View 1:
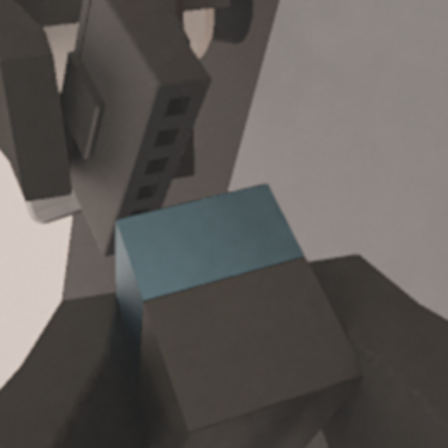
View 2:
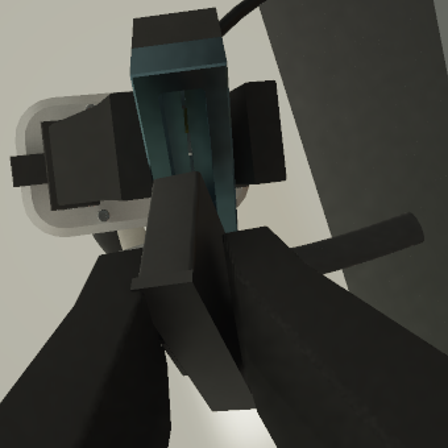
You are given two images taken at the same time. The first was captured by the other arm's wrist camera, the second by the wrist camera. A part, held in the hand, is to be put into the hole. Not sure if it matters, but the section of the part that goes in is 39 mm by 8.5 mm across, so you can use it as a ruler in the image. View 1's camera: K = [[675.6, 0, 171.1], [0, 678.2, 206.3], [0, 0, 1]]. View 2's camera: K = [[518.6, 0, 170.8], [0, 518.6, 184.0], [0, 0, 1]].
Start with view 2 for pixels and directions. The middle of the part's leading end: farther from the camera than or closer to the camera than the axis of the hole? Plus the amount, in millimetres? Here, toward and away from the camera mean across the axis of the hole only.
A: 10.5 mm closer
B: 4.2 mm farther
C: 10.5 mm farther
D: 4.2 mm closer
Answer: B
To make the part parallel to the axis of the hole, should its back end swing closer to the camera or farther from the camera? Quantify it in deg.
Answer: closer, 1 degree
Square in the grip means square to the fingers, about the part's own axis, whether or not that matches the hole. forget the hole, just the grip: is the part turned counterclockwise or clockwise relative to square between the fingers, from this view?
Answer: counterclockwise
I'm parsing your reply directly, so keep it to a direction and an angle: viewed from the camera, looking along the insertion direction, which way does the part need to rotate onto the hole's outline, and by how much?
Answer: clockwise 12°
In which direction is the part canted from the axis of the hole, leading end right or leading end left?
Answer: right
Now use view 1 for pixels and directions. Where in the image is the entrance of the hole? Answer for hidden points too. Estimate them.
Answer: (177, 298)
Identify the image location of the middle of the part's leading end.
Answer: (151, 179)
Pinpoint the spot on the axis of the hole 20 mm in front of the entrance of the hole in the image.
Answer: (135, 187)
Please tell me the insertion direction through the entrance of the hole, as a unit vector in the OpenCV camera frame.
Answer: [0.32, 0.79, -0.52]
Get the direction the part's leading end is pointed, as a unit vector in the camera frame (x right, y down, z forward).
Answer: [0.42, 0.77, -0.48]
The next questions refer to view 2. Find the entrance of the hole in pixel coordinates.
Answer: (191, 169)
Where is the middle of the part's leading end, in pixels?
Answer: (208, 245)
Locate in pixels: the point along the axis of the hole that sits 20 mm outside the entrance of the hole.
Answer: (197, 240)
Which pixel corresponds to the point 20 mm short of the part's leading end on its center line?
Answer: (204, 339)
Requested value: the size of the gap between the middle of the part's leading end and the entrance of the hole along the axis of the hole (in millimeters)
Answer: 17.9 mm
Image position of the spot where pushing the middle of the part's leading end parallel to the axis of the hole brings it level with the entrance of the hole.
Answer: (202, 183)
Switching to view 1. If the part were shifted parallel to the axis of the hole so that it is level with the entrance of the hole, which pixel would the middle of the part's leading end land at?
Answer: (192, 281)
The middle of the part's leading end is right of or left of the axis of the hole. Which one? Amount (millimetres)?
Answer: right, 2.8 mm
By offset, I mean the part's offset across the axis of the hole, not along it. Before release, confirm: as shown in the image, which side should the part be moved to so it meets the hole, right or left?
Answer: Left
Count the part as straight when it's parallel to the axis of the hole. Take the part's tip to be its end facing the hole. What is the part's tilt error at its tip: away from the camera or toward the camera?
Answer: The tip is off by 2° away from the camera.
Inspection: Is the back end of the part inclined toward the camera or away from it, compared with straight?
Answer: The back end is inclined 2° toward the camera.
